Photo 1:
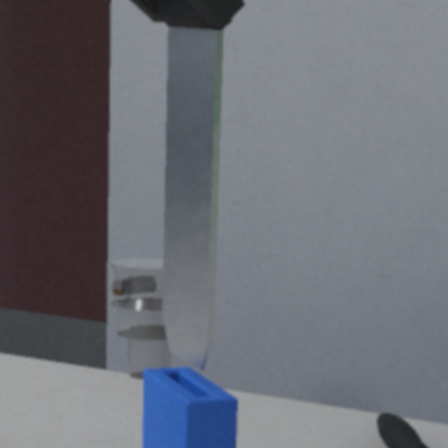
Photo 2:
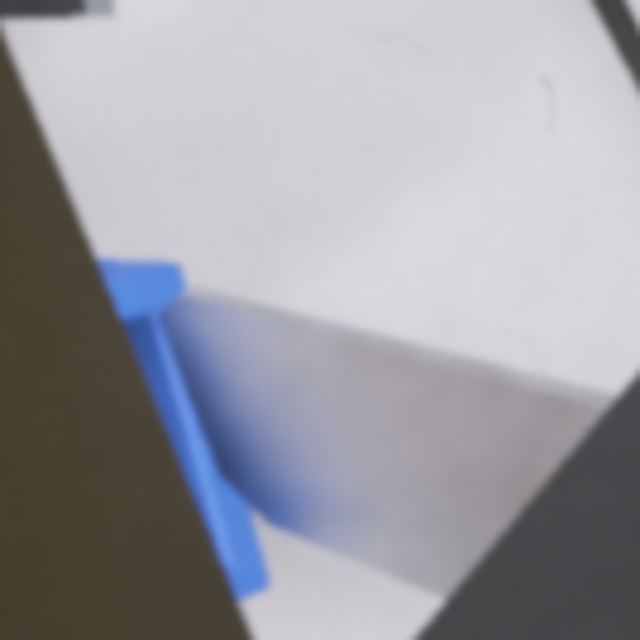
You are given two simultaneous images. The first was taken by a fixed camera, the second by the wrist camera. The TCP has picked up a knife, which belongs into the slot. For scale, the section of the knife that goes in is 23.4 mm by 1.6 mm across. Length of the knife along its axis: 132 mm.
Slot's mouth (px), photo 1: (188, 382)
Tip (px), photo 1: (186, 359)
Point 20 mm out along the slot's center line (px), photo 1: (190, 294)
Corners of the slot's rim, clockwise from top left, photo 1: (164, 371), (179, 370), (215, 395), (199, 396)
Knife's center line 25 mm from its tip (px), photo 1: (189, 252)
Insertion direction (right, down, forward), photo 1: [-0.05, 0.98, 0.17]
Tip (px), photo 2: (191, 395)
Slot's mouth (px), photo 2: (175, 448)
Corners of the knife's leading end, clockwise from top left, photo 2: (154, 314), (162, 311), (226, 471), (218, 475)
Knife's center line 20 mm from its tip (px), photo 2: (302, 433)
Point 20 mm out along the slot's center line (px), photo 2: (283, 469)
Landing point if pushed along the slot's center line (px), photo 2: (169, 391)
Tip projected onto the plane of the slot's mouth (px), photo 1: (185, 377)
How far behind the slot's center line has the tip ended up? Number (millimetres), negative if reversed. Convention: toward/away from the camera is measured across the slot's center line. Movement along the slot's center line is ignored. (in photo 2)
-1.5
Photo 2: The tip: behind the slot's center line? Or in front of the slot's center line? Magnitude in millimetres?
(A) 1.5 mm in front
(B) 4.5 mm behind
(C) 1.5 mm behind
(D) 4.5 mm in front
A
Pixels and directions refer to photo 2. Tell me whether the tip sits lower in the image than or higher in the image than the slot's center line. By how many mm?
5.2 mm higher
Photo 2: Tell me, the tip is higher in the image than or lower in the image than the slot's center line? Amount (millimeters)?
5.2 mm higher
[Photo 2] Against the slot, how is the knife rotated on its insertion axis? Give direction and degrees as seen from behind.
Anticlockwise 8°
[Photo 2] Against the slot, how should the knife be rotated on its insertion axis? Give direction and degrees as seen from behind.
Clockwise 8°
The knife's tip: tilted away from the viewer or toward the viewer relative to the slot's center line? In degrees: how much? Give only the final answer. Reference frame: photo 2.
1° toward
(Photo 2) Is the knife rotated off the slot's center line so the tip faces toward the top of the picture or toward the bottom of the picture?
Up
